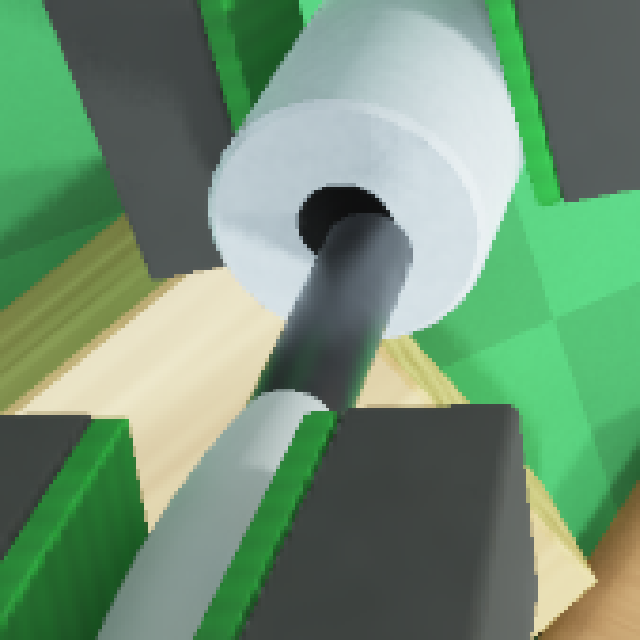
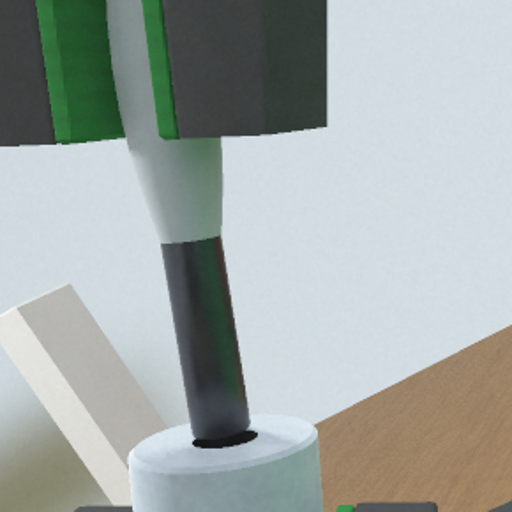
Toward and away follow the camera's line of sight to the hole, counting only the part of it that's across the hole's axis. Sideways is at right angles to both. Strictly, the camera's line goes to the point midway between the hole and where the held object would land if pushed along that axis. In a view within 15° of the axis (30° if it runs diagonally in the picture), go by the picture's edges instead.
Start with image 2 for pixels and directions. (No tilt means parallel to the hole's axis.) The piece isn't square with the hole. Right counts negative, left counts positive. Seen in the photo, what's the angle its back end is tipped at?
4°
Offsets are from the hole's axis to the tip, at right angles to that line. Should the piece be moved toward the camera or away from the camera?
toward the camera
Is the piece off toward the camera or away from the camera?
away from the camera
